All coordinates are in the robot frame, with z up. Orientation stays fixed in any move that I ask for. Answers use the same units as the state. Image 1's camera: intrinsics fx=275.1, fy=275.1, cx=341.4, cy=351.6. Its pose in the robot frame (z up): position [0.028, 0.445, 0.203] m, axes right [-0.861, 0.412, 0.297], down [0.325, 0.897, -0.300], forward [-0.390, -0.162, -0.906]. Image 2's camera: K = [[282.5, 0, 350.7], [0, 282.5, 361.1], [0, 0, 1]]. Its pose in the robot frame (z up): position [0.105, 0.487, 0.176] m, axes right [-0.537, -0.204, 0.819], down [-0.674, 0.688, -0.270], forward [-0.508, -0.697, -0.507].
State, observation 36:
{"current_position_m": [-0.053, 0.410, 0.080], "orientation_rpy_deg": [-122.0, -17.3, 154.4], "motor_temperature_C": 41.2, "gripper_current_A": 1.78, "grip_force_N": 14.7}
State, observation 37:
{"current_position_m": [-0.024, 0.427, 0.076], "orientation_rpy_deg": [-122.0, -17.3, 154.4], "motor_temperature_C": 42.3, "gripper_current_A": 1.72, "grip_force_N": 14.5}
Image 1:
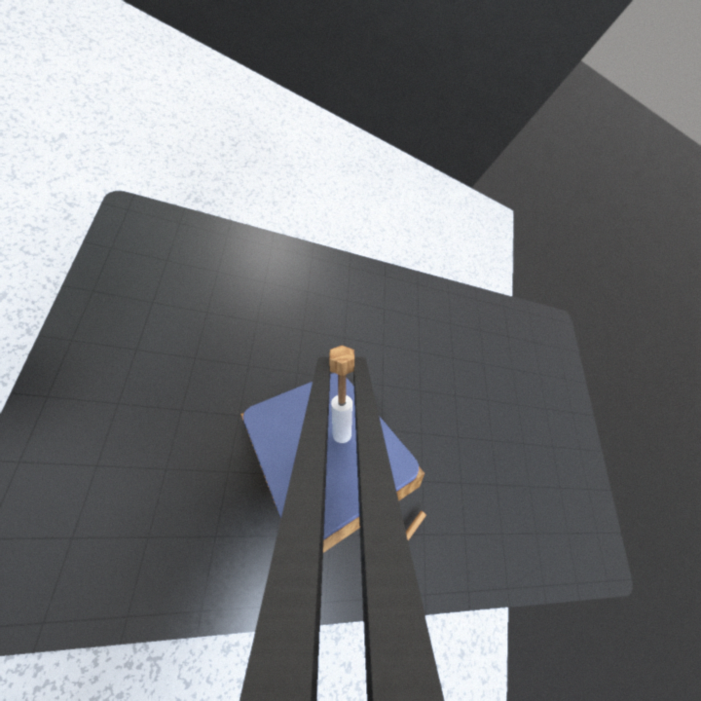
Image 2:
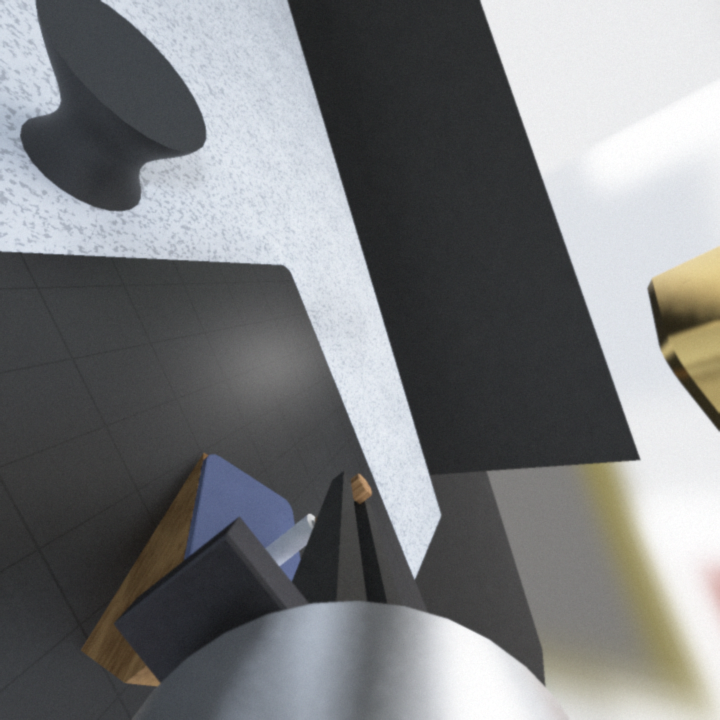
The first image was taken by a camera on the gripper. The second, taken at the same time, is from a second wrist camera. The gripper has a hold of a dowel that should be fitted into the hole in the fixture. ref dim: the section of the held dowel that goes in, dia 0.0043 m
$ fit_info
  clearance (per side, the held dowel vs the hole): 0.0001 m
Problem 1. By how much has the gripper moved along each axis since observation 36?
[0.029, 0.017, -0.004]
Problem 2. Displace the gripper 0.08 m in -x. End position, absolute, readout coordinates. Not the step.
[-0.104, 0.427, 0.076]
